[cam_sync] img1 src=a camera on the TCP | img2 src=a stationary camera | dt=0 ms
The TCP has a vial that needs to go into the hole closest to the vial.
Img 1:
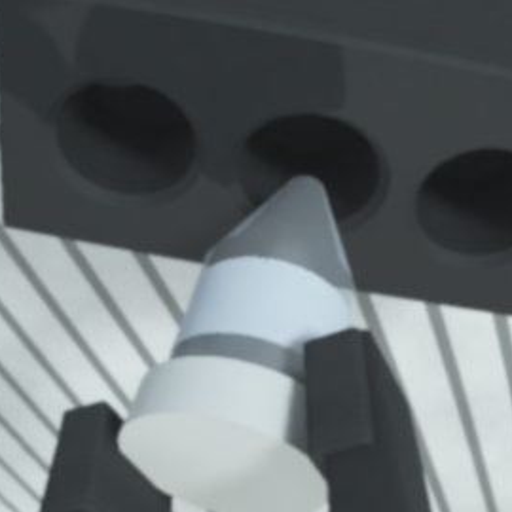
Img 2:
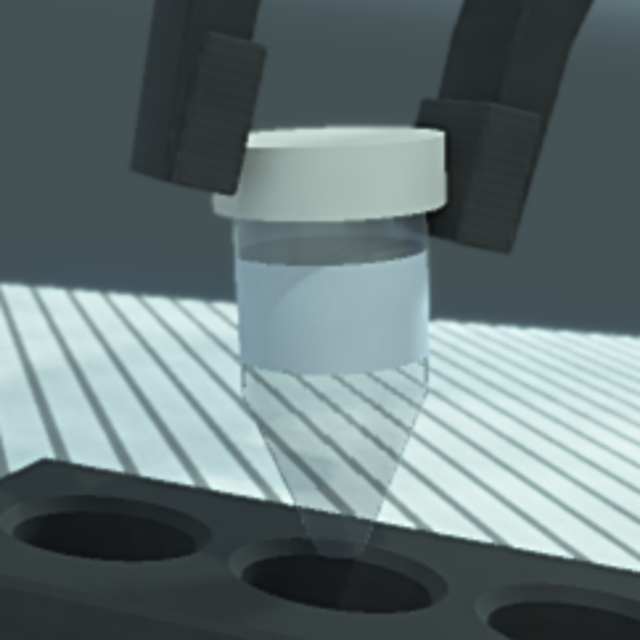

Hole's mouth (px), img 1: (307, 179)
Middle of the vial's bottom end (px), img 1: (306, 188)
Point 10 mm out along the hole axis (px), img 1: (305, 215)
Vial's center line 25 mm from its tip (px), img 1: (276, 292)
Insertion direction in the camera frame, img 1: [0.17, -0.64, 0.75]
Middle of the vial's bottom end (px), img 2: (340, 549)
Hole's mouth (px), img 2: (338, 572)
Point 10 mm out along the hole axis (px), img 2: (347, 505)
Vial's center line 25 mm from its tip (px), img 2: (335, 379)
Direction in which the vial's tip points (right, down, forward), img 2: [0.03, 0.98, 0.17]
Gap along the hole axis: 3 mm
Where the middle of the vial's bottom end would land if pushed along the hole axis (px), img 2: (337, 571)
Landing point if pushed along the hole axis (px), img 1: (306, 177)
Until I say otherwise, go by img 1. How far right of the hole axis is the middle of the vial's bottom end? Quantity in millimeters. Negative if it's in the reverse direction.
0
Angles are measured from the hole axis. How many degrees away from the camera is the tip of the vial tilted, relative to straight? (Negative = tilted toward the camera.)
-4.6°
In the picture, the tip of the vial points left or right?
right
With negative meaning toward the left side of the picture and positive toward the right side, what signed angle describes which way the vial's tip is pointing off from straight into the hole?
+8.7°
